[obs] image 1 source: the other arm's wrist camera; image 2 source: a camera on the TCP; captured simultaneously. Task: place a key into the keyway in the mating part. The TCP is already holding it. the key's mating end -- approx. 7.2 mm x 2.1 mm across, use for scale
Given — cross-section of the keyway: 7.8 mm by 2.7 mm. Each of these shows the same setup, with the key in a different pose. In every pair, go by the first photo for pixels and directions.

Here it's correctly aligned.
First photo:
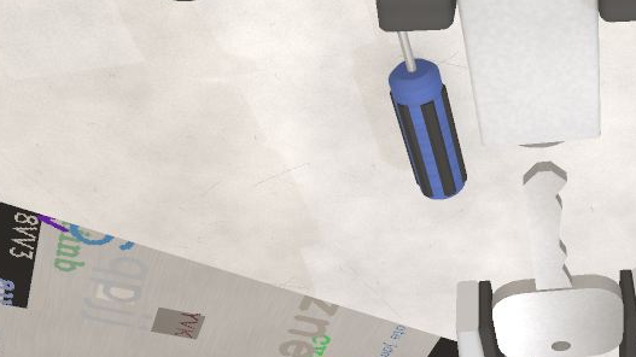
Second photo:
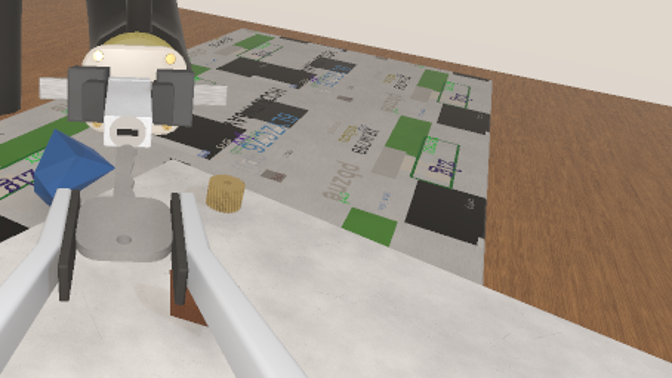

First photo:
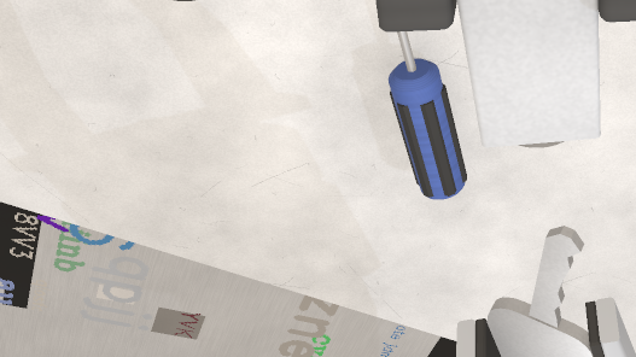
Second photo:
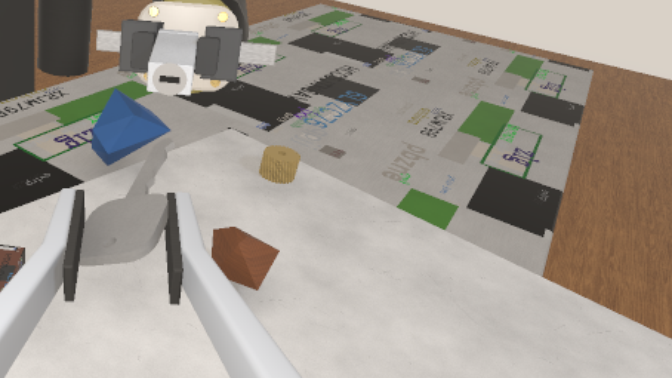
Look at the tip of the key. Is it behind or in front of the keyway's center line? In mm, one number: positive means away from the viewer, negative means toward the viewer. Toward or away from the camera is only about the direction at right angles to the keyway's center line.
6

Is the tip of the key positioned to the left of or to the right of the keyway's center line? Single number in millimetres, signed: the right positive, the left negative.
3

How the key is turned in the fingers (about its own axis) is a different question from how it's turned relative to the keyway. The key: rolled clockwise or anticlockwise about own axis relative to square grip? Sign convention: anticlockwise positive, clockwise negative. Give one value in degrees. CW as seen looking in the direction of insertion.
26

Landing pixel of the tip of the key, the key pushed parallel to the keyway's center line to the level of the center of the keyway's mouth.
[557, 87]

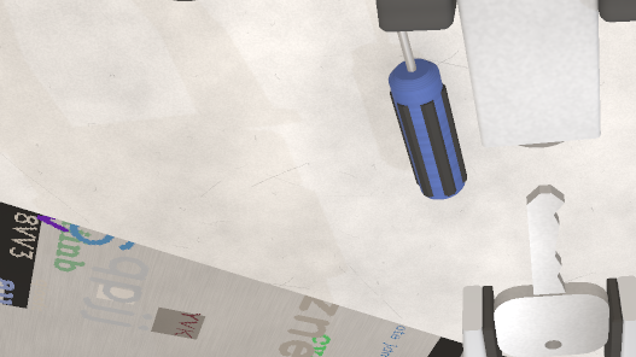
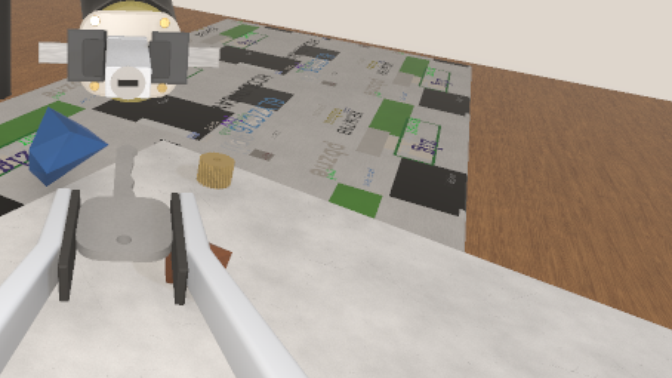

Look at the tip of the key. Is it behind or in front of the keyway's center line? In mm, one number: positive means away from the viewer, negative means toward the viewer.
11

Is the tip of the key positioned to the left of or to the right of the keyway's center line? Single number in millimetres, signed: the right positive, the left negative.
0

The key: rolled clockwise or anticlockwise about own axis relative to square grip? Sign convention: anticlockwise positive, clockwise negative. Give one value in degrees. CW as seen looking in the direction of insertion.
0

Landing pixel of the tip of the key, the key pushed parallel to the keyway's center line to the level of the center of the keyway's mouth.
[533, 66]

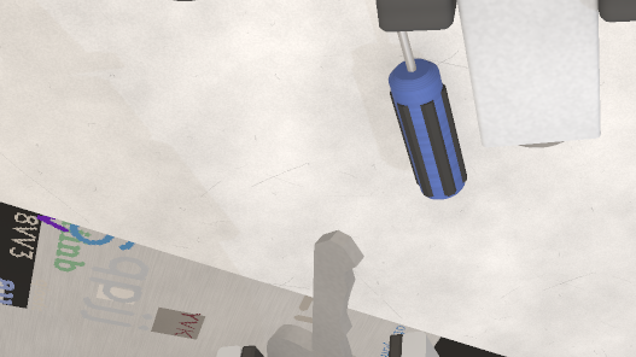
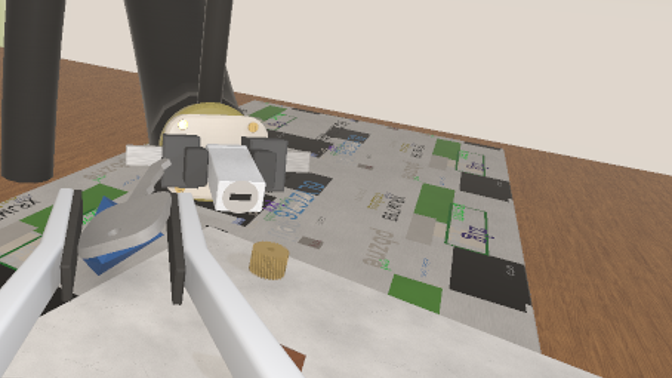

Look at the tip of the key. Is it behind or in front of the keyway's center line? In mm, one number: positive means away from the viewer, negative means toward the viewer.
-9

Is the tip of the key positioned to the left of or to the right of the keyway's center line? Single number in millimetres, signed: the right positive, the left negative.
-32

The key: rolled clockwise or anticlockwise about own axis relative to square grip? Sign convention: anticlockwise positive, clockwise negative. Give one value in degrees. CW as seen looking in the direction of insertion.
27

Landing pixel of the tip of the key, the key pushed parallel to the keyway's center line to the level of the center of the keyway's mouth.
[329, 212]

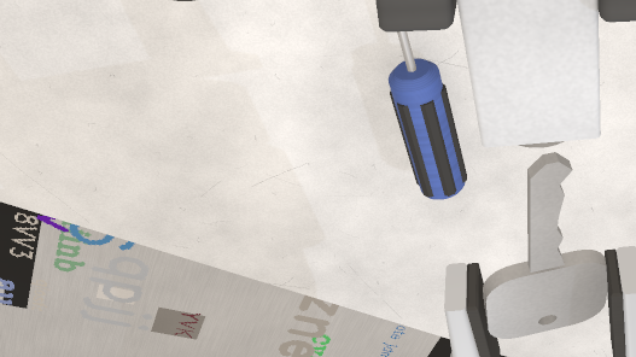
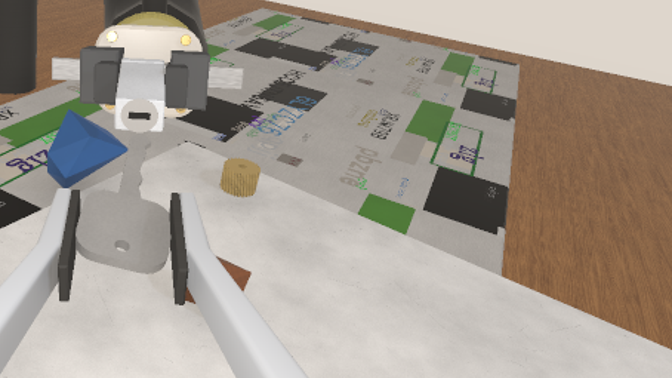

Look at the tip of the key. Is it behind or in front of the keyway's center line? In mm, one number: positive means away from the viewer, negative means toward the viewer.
2

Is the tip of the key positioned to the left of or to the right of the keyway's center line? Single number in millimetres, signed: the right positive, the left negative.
1

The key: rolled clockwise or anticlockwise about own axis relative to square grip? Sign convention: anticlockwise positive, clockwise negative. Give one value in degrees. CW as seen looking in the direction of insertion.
-11

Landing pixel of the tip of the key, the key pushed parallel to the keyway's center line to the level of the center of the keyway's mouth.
[546, 106]
